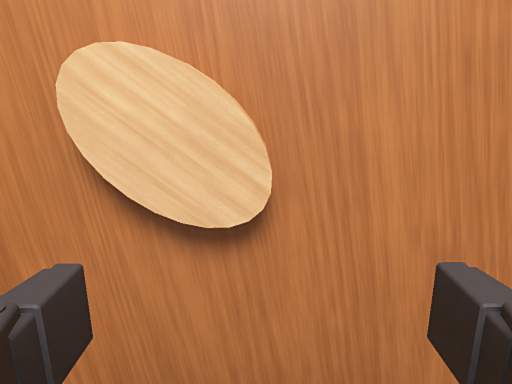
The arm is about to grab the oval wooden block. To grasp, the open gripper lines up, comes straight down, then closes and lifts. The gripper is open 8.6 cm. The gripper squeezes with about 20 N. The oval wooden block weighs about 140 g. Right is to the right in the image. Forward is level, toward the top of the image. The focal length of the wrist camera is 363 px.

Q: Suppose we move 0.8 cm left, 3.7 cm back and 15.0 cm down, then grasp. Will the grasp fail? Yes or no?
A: Yes

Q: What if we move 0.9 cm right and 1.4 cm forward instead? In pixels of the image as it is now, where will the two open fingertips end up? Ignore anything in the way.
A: (119, 250) and (475, 249)

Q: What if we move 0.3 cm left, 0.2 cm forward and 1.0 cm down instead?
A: (95, 276) and (405, 275)
